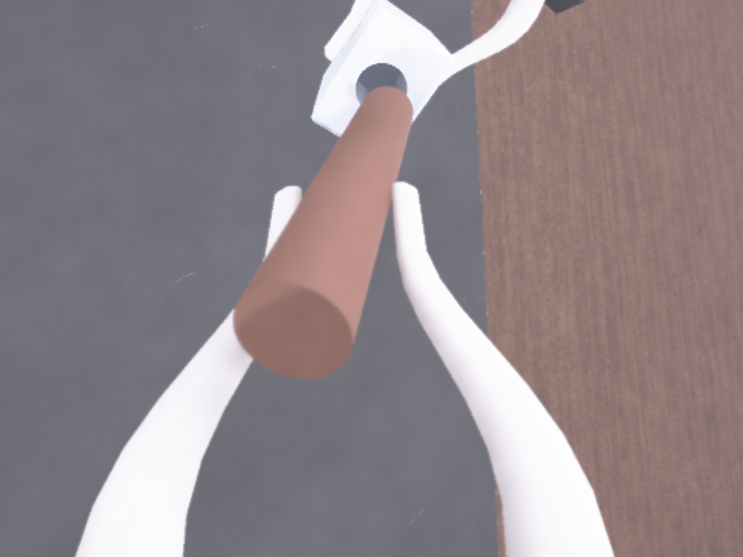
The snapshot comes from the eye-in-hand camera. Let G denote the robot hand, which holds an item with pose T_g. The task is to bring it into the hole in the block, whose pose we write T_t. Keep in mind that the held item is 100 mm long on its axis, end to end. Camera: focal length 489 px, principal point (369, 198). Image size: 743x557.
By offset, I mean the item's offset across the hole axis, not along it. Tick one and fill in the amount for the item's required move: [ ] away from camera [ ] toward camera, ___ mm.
Toward camera, 5.2 mm
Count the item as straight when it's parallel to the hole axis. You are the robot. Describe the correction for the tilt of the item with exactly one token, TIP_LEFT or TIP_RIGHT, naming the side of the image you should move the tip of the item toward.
TIP_LEFT
